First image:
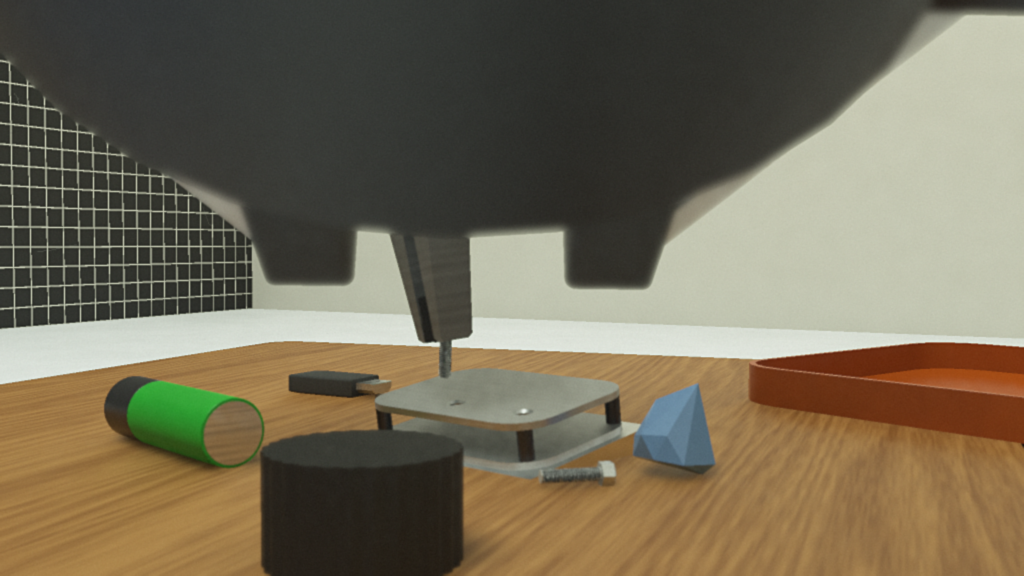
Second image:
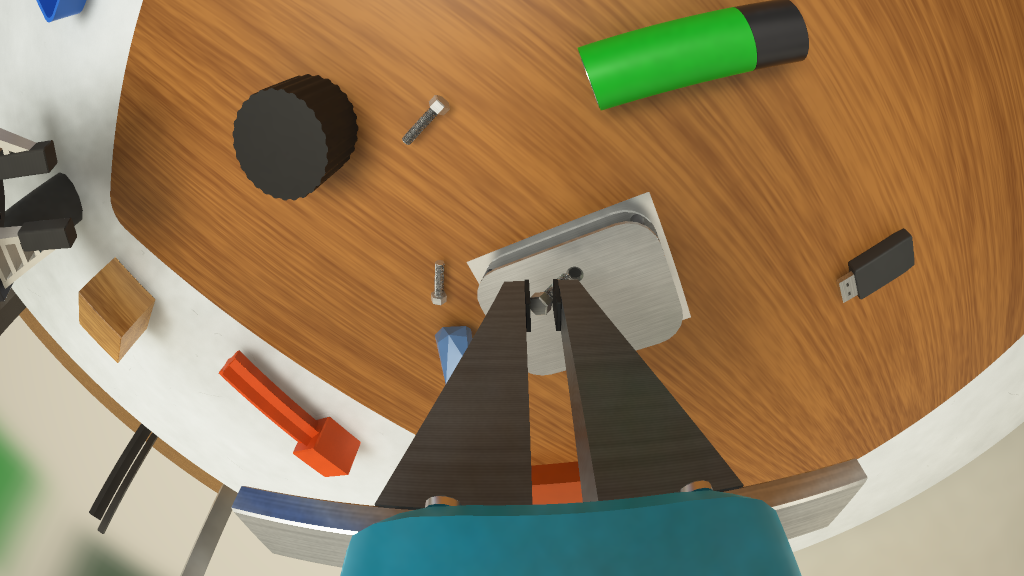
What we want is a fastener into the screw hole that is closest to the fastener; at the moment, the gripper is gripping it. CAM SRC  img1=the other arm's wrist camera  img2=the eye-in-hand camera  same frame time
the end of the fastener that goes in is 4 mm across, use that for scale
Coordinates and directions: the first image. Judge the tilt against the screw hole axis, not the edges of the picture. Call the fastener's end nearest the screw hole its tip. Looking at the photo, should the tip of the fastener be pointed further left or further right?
It should be pointed further right.
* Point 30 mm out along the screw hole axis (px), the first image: (446, 309)
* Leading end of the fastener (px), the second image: (566, 278)
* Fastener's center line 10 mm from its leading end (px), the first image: (445, 348)
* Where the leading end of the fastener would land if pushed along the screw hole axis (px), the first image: (447, 406)
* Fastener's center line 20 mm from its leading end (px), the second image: (538, 305)
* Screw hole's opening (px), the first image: (455, 402)
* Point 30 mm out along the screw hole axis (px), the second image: (570, 320)
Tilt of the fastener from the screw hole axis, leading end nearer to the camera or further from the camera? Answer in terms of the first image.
Further
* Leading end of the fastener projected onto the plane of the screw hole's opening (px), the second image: (567, 265)
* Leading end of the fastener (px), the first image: (444, 375)
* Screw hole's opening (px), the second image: (574, 274)
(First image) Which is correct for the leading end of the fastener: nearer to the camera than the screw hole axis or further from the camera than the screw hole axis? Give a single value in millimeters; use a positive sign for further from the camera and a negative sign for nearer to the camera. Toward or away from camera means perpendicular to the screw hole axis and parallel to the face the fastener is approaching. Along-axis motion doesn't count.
-3.7
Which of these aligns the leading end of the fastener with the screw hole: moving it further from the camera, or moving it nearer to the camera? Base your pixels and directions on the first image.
Further
